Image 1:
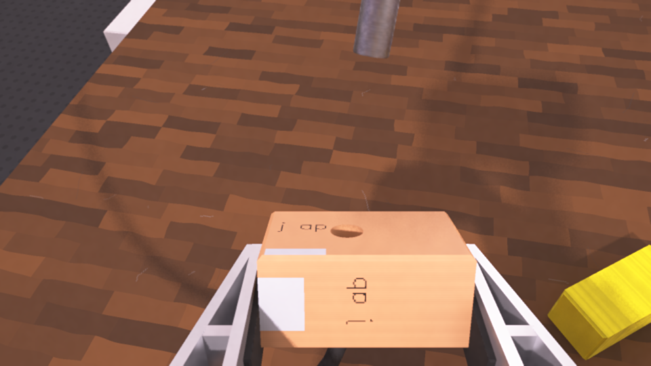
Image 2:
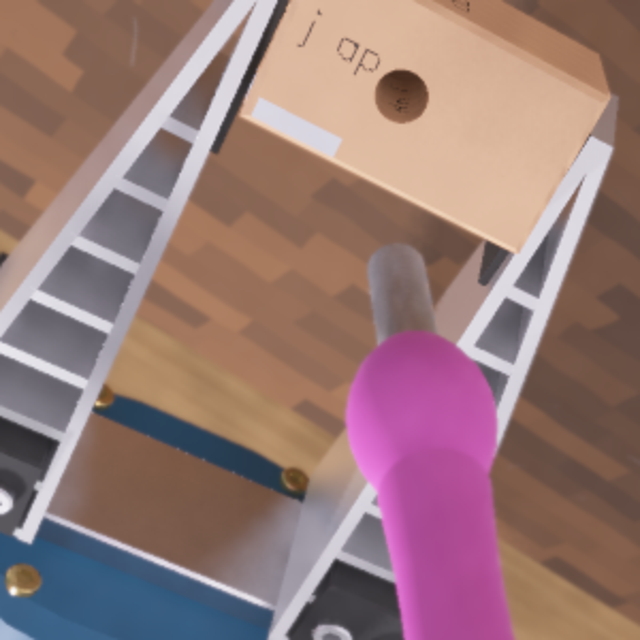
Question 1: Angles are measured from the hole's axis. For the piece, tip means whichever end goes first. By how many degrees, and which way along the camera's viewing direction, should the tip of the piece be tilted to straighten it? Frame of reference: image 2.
7° away from the camera
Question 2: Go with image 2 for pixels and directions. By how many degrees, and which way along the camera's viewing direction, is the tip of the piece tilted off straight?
7° toward the camera
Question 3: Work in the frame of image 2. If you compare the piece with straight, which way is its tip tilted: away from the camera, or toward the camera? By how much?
Toward the camera, 7 degrees
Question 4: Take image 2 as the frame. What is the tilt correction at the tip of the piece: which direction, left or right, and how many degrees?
Right, 7°
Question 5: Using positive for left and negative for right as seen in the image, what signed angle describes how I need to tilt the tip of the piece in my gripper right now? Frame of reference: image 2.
-7°
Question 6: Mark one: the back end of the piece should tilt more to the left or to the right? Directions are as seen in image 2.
left
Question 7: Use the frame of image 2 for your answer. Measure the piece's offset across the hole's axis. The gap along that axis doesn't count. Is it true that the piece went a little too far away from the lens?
Yes
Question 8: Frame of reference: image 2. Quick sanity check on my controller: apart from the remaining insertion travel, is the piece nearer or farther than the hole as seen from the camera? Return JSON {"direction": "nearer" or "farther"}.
{"direction": "farther"}
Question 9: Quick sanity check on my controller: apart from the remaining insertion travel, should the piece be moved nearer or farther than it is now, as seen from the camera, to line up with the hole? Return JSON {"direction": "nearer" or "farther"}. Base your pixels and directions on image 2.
{"direction": "nearer"}
